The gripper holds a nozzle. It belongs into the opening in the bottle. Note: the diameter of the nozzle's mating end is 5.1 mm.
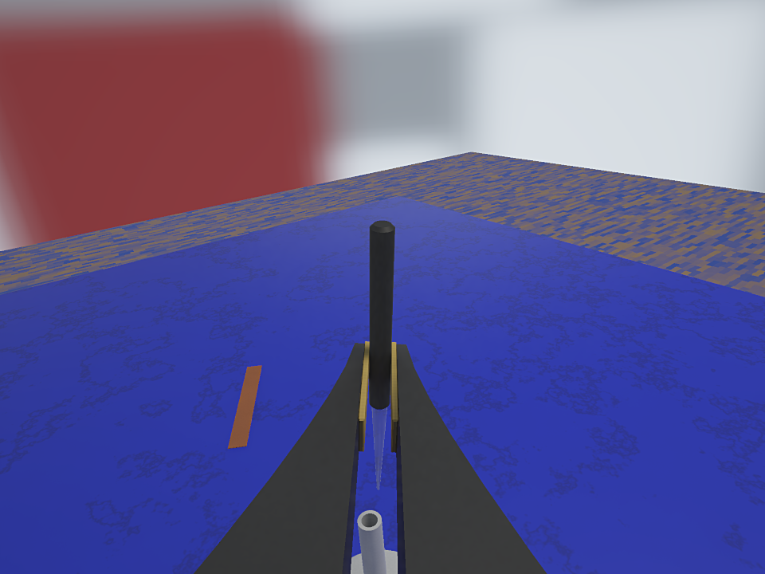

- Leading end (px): x=378, y=488
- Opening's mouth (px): x=369, y=520
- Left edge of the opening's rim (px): x=361, y=521
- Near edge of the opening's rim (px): x=370, y=527
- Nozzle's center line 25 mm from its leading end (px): x=378, y=438
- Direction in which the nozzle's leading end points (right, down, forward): [-0.01, 0.87, 0.50]
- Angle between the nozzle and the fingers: 85°
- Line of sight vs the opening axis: 41°
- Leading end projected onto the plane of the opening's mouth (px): x=380, y=513
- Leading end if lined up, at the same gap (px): x=366, y=495
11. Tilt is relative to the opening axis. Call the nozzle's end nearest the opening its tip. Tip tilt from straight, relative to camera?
6° away from the camera.
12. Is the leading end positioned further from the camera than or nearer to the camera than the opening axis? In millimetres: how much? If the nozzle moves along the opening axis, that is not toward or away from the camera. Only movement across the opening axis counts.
2.6 mm further
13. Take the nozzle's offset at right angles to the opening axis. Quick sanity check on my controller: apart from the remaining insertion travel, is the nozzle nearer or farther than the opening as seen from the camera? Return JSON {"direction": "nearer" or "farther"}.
{"direction": "farther"}
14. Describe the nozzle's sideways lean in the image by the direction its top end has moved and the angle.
Right, 4°
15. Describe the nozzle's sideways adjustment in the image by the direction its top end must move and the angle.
Left, 4°
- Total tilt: 7°
